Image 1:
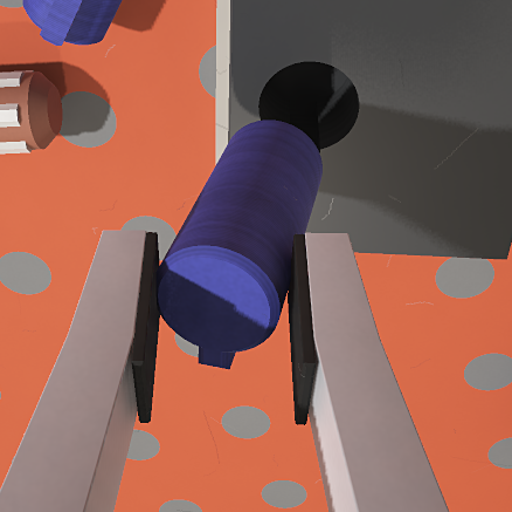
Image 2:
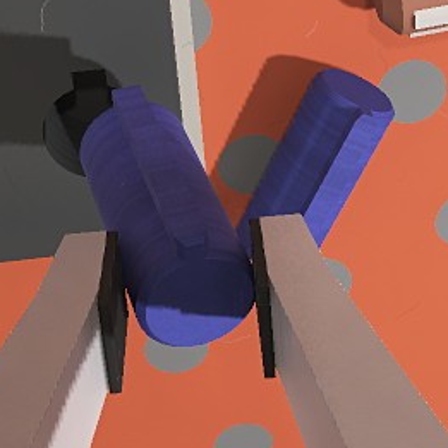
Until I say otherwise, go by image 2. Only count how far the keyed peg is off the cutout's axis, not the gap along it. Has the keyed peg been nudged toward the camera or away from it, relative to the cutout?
Toward it

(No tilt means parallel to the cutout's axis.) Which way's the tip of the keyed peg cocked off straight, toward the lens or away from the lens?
Toward

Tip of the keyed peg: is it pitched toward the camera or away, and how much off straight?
Toward, 3°

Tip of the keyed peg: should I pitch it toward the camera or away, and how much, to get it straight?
Away, 3°

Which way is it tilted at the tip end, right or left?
left

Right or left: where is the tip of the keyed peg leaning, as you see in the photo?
left

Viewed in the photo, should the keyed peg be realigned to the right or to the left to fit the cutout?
Left
